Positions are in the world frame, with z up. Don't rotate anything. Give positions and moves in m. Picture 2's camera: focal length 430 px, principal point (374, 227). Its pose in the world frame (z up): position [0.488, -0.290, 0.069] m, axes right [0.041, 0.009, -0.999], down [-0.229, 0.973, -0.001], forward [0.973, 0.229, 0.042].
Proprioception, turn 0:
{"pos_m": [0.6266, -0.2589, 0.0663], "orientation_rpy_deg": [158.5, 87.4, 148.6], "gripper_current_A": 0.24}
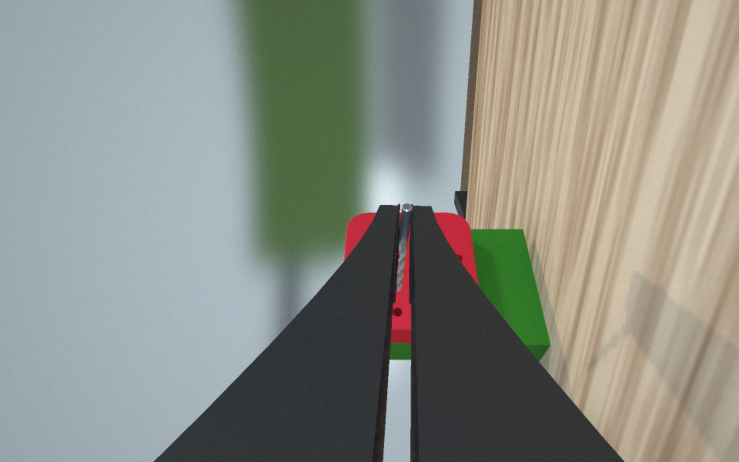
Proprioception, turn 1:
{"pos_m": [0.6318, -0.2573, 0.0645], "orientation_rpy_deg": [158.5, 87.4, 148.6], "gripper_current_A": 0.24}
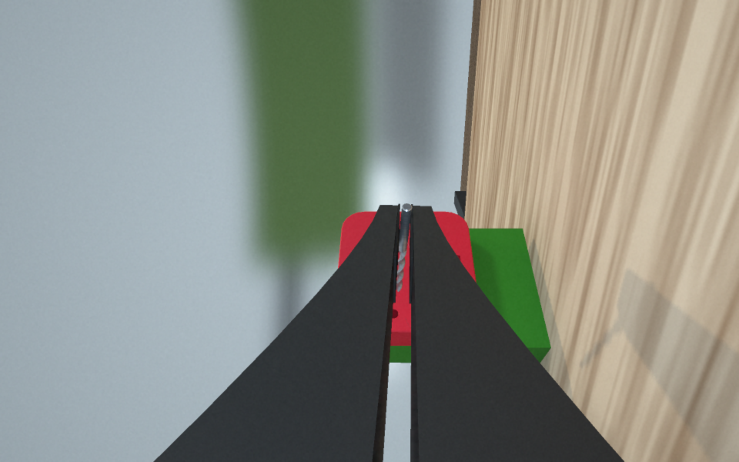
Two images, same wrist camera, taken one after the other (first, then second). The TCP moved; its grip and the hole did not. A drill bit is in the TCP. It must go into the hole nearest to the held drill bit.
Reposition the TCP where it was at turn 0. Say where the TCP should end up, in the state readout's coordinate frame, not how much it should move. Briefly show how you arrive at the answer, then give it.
Now at [0.6318, -0.2573, 0.0645]
Move by [-0.0052, -0.0016, 0.0018]
x: 0.6318 - 0.0052 = 0.6266
y: -0.2573 - 0.0016 = -0.2589
z: 0.0645 + 0.0018 = 0.0663
Answer: [0.6266, -0.2589, 0.0663]
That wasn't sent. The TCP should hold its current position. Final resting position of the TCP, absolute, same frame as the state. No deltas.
[0.6318, -0.2573, 0.0645]
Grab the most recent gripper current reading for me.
0.24 A
